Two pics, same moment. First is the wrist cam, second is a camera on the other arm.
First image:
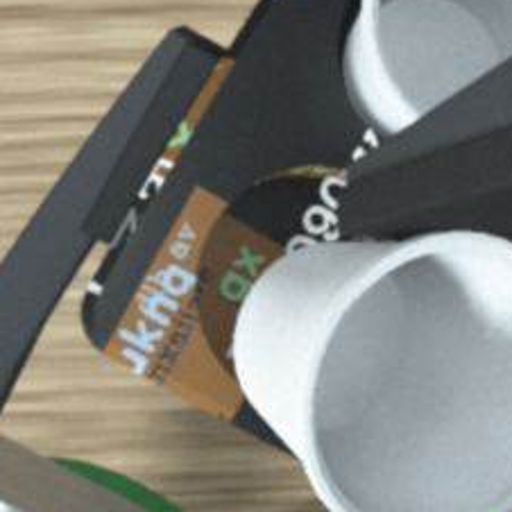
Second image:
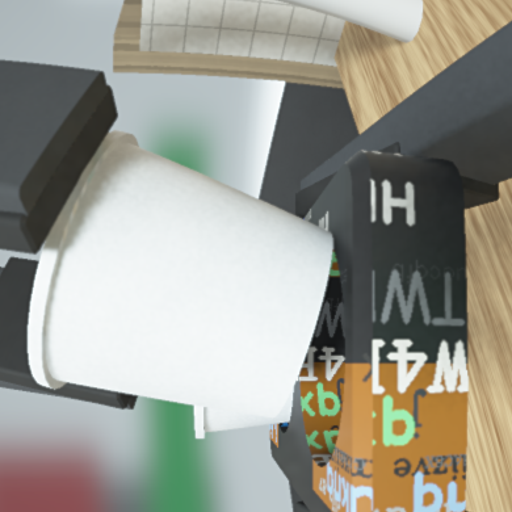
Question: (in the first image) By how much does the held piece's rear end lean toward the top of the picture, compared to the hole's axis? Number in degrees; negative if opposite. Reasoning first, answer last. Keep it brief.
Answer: Leading end at (326, 339)
30 mm back along its center line: (425, 384)
If it were straight, that would be at (375, 354)
The difference has a component of 32.5 px toward the bottom of the picture
At about 7.57 px/mm, that's 32.5 / 7.57 = 4.3 mm
Its rear end leans asin(4.3 / 30) = 8° that way, so its leading end points toward the top of the picture
Answer: -8
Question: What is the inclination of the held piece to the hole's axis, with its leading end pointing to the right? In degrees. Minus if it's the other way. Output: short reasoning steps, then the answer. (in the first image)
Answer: Leading end at (326, 339)
30 mm back along its center line: (425, 384)
If it were straight, that would be at (375, 354)
The difference has a component of 52.8 px to the right
At about 7.29 px/mm, that's 52.8 / 7.29 = 7.2 mm
Its rear end leans asin(7.2 / 30) = 14° that way, so its leading end points to the left
Answer: -14
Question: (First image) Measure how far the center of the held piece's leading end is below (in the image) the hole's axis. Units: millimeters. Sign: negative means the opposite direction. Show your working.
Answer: Leading end at (326, 339), hole at (317, 288)
Gap along the axis ≈ 4.5 mm
Pushed straight in, it lands at (320, 338)
Its miss has a component of 49.5 px toward the bottom of the picture
Scale that way ≈ 6.11 px/mm
Offset = 49.5 / 6.11 = 8.1 mm
Answer: 8.1
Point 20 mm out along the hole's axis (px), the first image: (346, 290)
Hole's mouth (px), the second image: (317, 351)
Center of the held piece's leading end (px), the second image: (298, 324)
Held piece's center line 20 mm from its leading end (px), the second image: (180, 287)
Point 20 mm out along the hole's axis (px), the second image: (202, 351)
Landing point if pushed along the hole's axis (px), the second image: (325, 324)
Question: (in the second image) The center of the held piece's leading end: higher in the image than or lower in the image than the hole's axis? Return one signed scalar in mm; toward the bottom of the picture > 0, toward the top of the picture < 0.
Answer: -4.6
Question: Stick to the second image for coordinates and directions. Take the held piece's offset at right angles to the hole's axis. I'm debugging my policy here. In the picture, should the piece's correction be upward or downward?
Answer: Downward
